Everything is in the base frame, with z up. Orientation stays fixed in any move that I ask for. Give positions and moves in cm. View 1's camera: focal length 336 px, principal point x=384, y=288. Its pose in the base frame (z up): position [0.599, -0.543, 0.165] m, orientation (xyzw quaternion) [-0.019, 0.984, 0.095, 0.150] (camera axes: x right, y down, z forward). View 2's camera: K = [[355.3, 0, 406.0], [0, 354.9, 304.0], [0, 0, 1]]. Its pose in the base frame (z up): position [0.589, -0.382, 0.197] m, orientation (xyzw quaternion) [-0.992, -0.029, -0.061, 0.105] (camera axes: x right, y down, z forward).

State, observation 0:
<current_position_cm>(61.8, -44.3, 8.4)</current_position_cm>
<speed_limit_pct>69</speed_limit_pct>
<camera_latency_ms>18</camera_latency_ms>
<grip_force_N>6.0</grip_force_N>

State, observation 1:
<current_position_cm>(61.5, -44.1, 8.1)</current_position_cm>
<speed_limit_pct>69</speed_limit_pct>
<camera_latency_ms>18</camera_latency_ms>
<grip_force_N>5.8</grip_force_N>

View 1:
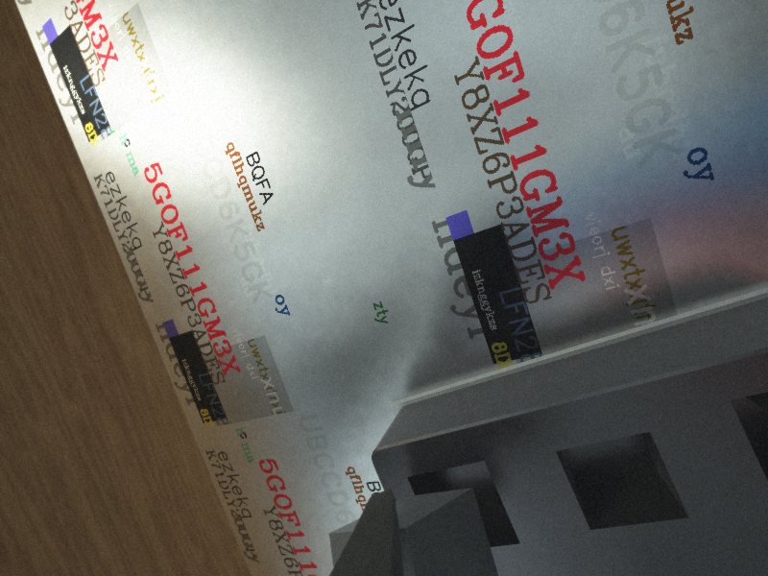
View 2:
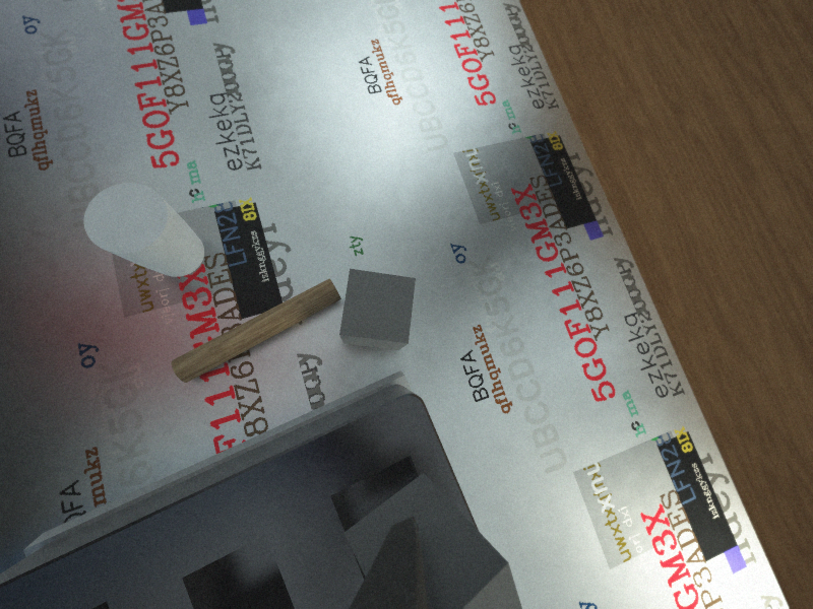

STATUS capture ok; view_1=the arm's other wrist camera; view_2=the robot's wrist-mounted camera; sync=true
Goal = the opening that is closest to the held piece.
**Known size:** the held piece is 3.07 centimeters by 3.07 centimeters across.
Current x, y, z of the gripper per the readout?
(61.5, -44.1, 8.1)
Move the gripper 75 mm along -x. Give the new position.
(54.0, -44.1, 8.1)
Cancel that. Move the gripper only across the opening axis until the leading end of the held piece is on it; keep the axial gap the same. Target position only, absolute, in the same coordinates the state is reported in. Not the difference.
(61.3, -44.2, 8.1)
